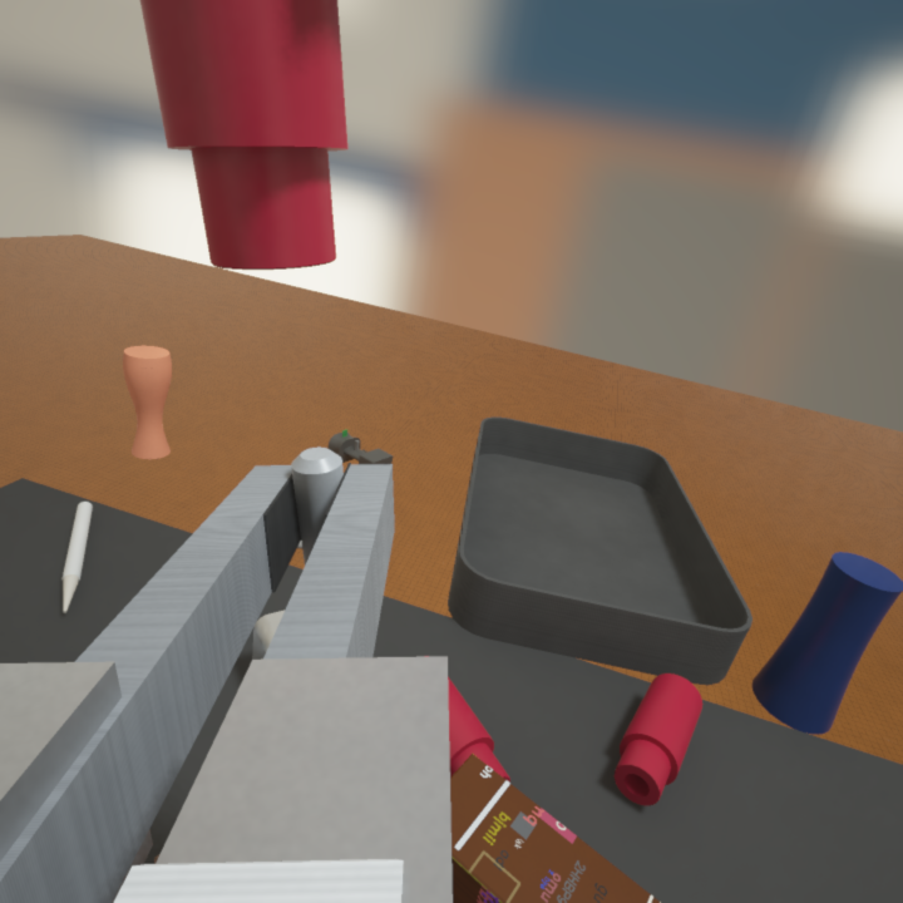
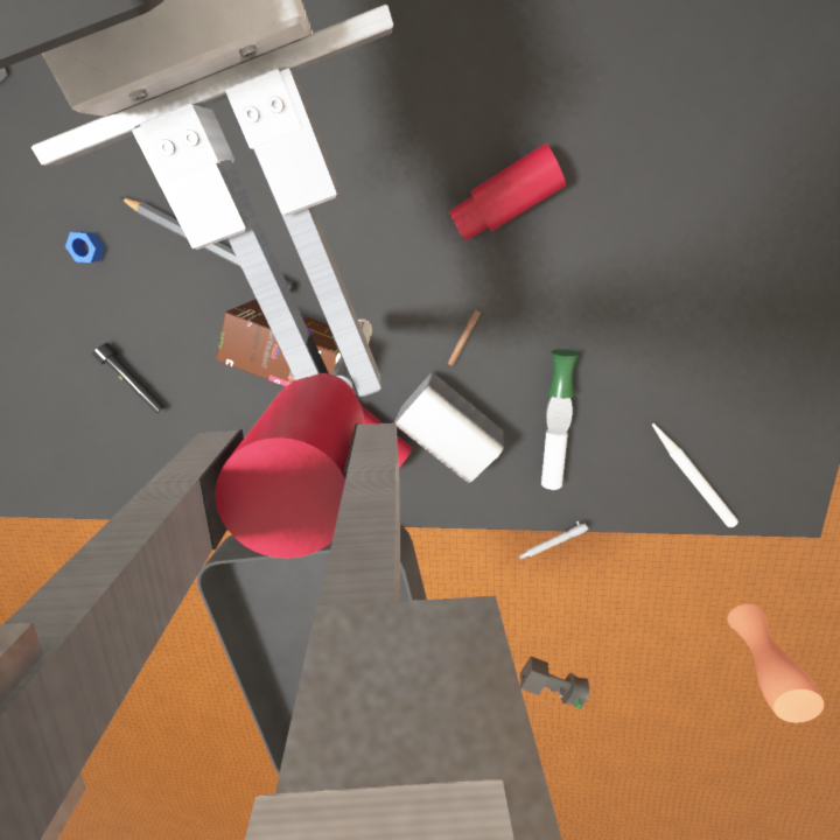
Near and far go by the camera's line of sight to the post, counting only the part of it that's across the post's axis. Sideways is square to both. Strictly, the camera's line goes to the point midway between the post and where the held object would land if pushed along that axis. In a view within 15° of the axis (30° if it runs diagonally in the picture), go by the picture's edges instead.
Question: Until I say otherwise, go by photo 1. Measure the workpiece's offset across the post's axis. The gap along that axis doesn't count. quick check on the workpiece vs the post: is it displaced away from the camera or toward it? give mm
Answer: toward the camera, 5 mm
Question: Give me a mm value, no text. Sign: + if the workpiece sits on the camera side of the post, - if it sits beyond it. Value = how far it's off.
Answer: 5
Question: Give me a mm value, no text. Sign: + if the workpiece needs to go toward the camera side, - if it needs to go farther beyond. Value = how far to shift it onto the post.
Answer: -5
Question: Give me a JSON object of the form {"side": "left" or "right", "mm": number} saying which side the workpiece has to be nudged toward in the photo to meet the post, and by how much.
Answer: {"side": "right", "mm": 3}
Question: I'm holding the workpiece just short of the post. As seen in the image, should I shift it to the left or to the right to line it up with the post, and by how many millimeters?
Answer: To the right, 3 mm
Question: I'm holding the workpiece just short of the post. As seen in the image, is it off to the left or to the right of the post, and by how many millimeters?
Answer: To the left, 3 mm
